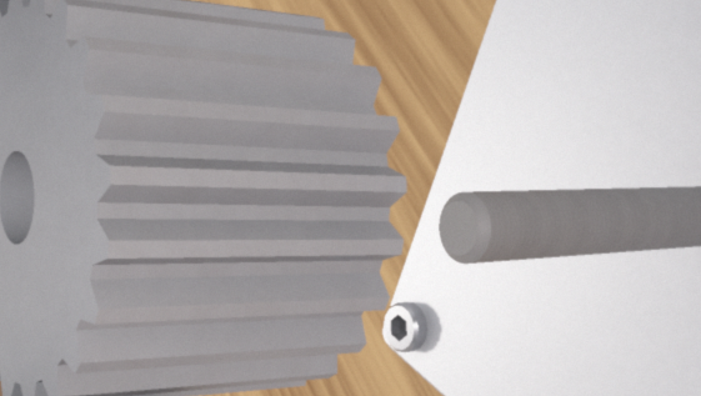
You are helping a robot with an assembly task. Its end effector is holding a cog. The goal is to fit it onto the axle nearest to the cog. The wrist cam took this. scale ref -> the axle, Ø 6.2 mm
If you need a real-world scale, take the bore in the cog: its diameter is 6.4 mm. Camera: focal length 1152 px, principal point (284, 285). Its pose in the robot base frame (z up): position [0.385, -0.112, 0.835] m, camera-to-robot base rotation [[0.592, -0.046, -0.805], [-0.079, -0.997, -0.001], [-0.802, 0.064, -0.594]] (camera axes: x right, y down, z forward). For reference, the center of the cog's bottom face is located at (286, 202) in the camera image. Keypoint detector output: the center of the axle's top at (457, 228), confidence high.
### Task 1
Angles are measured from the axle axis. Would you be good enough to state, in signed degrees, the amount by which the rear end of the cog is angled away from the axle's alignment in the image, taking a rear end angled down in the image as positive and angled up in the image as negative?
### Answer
-2°
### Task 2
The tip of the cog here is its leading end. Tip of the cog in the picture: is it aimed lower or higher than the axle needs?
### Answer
lower
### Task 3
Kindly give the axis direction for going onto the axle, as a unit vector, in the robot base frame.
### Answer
[0.00, 0.00, -1.00]
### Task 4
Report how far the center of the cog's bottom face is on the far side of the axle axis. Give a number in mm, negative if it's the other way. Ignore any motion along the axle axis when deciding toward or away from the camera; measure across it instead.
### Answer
3.7
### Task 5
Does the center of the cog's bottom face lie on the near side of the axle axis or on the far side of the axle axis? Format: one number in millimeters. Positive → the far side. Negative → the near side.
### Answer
3.7
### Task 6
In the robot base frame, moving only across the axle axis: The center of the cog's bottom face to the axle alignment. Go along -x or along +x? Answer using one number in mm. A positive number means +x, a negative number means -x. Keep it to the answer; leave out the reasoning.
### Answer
3.6
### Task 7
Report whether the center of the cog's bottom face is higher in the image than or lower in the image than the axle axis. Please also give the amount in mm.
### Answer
2.6 mm higher
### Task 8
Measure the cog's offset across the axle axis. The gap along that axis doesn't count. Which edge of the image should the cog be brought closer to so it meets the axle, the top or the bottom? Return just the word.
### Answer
bottom
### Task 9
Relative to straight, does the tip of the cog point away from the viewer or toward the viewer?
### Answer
toward
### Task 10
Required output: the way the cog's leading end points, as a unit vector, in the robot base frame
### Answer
[0.03, -0.04, -1.00]
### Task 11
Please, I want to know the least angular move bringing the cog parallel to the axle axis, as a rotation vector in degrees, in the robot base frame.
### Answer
[2, 2, 0]
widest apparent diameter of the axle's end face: 54 px
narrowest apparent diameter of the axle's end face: 39 px
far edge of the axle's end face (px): (438, 228)
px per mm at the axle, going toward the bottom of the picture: 11.7
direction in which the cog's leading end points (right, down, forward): [0.82, -0.03, 0.57]
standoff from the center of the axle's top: 15.3 mm
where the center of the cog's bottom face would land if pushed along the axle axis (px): (426, 198)
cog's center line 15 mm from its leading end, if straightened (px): (120, 207)
